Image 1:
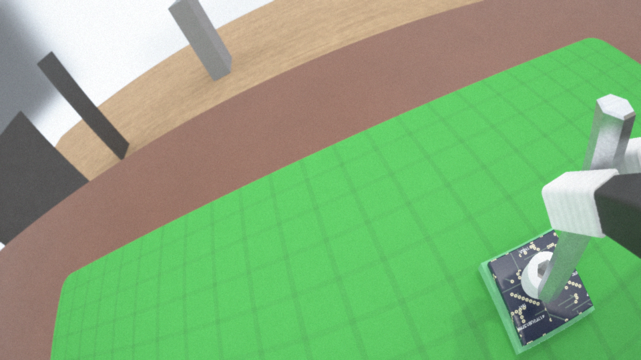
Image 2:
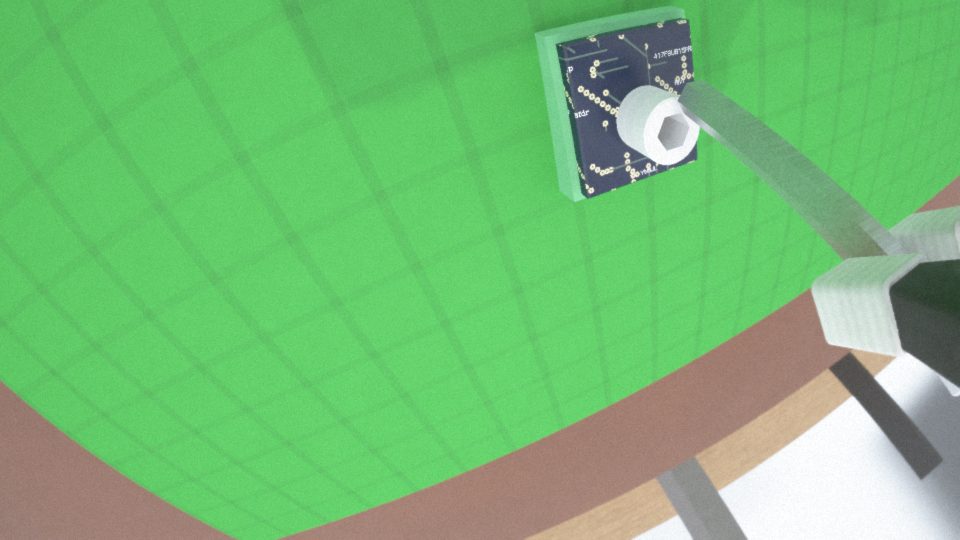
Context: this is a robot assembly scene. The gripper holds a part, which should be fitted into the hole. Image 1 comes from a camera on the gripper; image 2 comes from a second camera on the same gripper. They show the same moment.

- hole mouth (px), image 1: (547, 270)
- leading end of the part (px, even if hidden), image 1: (547, 293)
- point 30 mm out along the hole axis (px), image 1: (576, 236)
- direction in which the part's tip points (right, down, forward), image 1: [0.33, 0.70, 0.64]
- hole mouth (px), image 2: (673, 131)
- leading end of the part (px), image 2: (691, 95)
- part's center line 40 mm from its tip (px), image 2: (832, 213)
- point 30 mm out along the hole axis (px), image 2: (776, 188)
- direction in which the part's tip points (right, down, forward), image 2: [-0.30, -0.68, 0.67]
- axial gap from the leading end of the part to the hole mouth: 1.3 mm
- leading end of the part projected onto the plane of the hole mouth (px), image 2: (688, 94)
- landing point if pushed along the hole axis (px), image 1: (546, 294)

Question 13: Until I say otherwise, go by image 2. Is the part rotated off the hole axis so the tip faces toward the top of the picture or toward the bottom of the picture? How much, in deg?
up, 11°

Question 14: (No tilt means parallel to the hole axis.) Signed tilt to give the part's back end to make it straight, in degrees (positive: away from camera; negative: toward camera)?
-4°

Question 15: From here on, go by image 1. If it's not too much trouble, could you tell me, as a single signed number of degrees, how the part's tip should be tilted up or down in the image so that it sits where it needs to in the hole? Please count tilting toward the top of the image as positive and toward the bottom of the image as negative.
+12°
